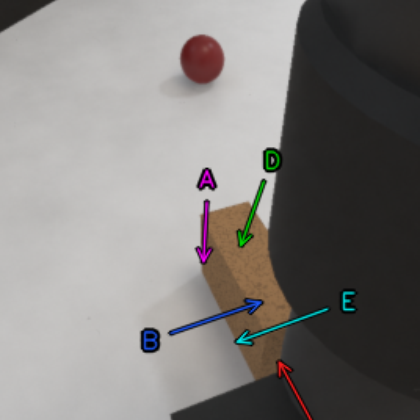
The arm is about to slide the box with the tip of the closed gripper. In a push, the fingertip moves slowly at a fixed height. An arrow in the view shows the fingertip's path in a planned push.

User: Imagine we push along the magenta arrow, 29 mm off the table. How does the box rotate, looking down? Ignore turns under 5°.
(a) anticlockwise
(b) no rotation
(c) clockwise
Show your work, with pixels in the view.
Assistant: The push goes from (206, 201) to (203, 261).
In the view, it goes mostly down.
The center of mass is at (252, 289). Projected to the push's height, it's at (253, 283).
The push's line passes left of the center of mass.
Pushing down, left of the center of mass, turns it counterclockwise.
Answer: a
